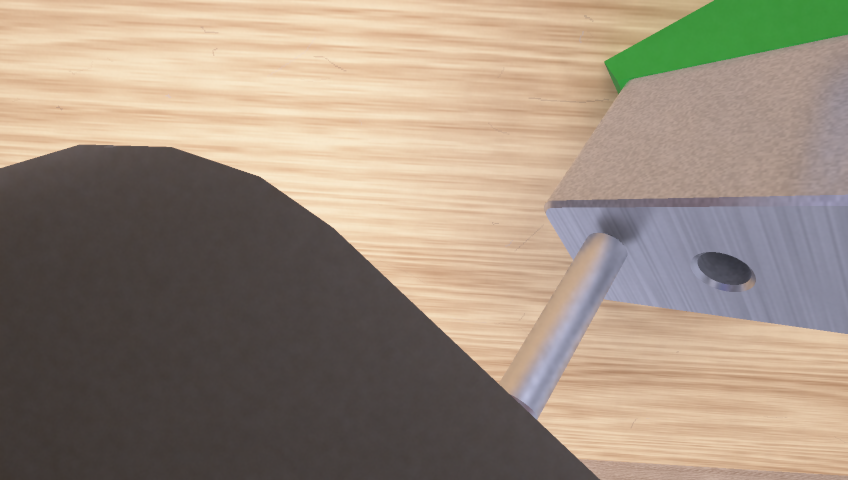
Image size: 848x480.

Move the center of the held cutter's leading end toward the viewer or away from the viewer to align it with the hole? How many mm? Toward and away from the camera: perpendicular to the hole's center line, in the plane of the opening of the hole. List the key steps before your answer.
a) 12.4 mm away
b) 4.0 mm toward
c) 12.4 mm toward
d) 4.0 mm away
Leading end at (608, 244), hole at (722, 272)
Gap along the axis ≈ 1.9 mm
Pushed straight in, it lands at (611, 238)
Its miss has a component of 12.3 px away from the viewer
Scale that way ≈ 3.04 px/mm
Offset = 12.3 / 3.04 = 4.0 mm
Answer: b
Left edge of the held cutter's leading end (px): (592, 237)
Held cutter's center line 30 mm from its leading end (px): (539, 363)
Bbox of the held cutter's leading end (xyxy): [592, 232, 624, 256]
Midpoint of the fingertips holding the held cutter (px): (482, 438)
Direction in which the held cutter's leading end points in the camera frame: [0.56, -0.72, 0.41]
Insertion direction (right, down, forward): [0.56, -0.72, 0.42]
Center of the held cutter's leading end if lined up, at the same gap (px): (718, 279)
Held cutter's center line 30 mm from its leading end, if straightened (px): (539, 363)
